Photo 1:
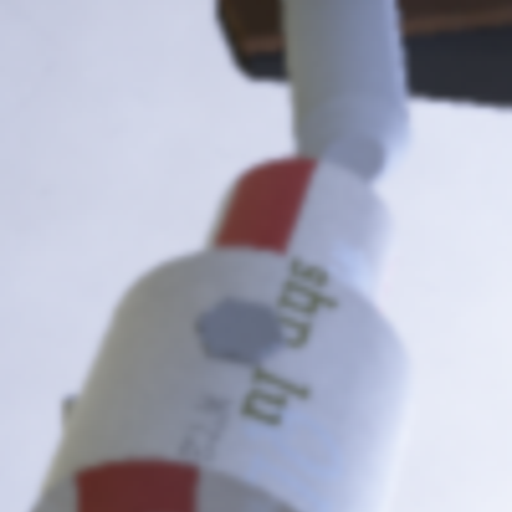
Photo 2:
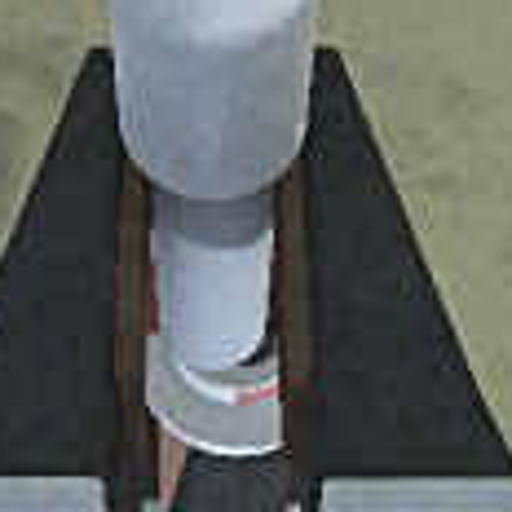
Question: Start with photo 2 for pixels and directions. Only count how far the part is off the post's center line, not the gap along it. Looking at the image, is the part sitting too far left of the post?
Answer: No
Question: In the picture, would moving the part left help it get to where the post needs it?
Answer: Yes
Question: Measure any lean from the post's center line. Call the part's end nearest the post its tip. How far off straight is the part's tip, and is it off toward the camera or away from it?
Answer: 15.4°, toward the camera
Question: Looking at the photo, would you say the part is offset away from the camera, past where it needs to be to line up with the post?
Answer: Yes
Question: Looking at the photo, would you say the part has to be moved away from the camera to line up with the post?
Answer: No
